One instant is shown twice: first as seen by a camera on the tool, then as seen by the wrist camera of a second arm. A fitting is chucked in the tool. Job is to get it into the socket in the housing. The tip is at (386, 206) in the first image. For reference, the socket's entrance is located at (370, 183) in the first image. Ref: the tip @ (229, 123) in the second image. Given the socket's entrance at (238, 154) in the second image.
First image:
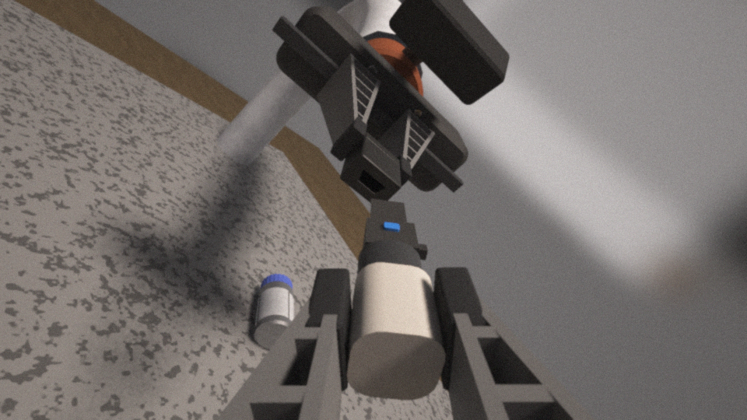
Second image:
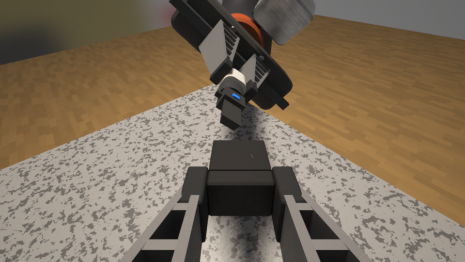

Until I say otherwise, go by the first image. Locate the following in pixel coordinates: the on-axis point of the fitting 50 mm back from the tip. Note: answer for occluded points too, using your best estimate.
(393, 329)
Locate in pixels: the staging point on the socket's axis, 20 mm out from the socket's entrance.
(367, 212)
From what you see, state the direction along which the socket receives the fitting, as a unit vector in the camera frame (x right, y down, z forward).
[0.04, -0.51, 0.86]
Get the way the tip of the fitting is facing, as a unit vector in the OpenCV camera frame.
[0.01, -0.44, 0.90]
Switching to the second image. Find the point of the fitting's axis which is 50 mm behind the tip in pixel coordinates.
(232, 84)
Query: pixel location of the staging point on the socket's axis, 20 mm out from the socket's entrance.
(237, 130)
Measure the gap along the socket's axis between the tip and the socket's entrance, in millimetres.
17.5 mm
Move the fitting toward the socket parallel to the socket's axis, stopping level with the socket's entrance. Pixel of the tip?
(228, 143)
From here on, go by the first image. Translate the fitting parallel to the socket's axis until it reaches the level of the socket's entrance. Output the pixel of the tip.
(386, 181)
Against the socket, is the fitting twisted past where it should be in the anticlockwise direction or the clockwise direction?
anticlockwise
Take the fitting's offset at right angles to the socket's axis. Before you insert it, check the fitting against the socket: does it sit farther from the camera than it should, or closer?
Closer
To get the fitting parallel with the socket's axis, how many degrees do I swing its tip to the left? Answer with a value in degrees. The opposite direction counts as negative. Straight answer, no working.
-2
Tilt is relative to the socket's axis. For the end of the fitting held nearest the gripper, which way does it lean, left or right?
right
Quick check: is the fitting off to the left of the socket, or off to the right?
It's off to the right.
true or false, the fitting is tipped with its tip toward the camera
false
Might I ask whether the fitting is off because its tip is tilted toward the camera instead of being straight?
No
